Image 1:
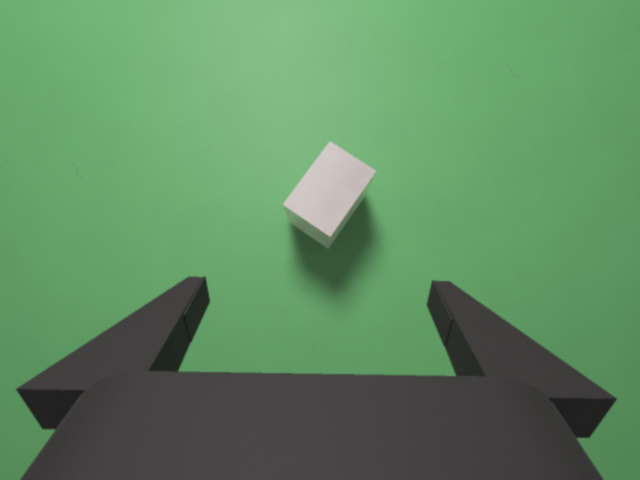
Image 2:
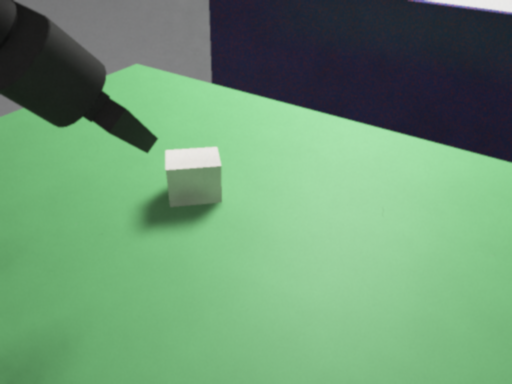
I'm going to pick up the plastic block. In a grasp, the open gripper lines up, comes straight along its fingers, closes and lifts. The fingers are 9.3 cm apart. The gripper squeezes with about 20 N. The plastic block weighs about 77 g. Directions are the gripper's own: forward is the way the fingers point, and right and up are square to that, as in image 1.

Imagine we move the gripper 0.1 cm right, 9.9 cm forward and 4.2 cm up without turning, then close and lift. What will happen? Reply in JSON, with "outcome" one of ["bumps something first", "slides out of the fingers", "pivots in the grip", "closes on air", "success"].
{"outcome": "closes on air"}

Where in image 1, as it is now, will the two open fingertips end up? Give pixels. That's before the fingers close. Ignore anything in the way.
(247, 136) and (397, 138)

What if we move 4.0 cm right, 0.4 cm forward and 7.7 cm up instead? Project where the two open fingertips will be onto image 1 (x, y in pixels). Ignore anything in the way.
(300, 88) and (592, 93)

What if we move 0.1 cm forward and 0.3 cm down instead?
(210, 293) and (426, 297)

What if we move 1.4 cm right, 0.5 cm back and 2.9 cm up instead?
(231, 235) and (486, 240)

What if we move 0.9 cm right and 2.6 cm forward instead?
(242, 256) and (432, 259)

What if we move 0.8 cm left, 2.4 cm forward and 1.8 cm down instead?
(211, 288) and (393, 291)

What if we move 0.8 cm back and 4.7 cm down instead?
(217, 379) and (416, 383)
